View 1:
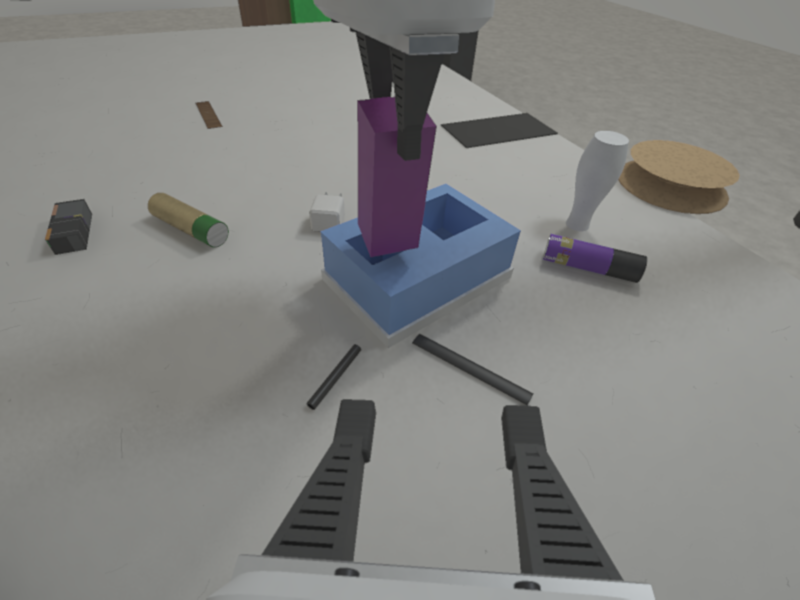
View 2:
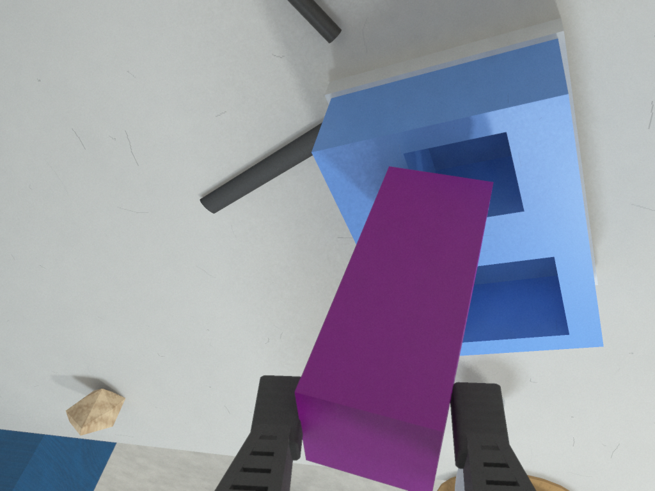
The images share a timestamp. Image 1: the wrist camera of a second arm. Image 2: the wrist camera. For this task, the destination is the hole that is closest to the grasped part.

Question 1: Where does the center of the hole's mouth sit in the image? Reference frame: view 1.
(378, 244)
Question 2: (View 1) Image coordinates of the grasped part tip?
(387, 235)
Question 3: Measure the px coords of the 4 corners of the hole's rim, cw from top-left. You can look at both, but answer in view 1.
(344, 240), (383, 224), (411, 247), (372, 265)
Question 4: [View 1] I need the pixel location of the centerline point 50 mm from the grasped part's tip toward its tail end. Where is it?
(392, 164)
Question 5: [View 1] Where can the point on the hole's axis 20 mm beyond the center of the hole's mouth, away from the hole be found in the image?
(378, 217)
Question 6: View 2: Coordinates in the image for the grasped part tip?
(435, 213)
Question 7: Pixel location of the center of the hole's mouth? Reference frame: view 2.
(464, 183)
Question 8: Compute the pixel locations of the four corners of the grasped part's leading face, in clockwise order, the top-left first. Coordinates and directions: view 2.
(389, 166), (493, 182), (479, 257), (386, 240)
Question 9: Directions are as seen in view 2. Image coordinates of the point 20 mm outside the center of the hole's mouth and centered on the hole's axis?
(462, 226)
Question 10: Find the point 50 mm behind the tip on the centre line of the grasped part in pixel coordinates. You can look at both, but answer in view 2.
(397, 342)
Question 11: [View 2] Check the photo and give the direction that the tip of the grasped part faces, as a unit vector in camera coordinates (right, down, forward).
[0.31, -0.67, 0.67]
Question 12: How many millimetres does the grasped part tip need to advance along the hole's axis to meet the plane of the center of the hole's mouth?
12 mm
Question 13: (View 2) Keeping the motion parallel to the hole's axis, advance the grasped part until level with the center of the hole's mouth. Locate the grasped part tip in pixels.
(438, 189)
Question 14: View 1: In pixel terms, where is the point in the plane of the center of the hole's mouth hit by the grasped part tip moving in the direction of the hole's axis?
(387, 250)
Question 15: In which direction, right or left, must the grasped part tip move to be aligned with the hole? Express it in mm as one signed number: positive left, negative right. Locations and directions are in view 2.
-8
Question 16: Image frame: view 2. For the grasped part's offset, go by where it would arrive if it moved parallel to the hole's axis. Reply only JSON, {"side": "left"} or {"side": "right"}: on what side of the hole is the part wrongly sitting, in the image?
{"side": "left"}
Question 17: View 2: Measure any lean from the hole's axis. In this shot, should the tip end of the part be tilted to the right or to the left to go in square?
It should be tilted to the left.
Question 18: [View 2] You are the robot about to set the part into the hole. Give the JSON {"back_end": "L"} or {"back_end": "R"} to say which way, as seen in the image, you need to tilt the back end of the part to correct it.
{"back_end": "R"}
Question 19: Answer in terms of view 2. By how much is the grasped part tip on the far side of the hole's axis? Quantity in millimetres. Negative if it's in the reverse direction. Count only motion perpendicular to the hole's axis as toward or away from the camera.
3
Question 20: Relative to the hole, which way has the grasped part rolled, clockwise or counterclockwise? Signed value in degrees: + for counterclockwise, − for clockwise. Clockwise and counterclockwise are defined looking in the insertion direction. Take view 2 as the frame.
-19.2
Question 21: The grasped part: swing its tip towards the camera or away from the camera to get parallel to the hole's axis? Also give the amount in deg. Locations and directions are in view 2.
towards, 0.8°
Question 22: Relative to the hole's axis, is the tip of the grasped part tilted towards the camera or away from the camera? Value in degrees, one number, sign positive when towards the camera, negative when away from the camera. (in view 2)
-0.8
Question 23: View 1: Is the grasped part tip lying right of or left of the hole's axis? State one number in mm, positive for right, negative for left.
6
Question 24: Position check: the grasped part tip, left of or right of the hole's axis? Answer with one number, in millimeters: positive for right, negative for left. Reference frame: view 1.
6
